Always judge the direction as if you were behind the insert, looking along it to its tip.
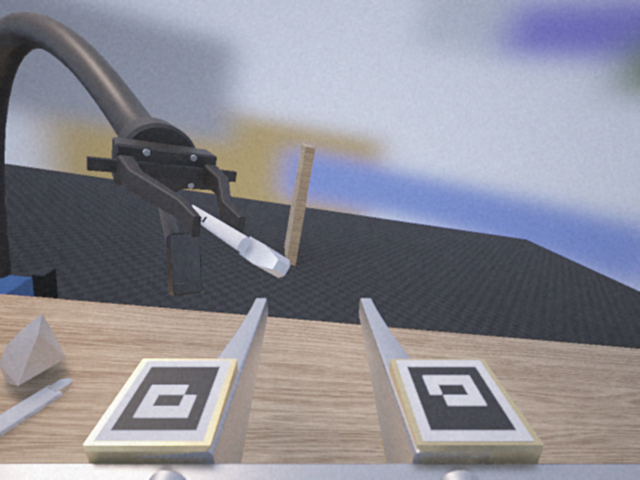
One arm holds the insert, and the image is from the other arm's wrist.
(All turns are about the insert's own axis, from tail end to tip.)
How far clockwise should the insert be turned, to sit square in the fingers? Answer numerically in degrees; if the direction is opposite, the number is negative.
30
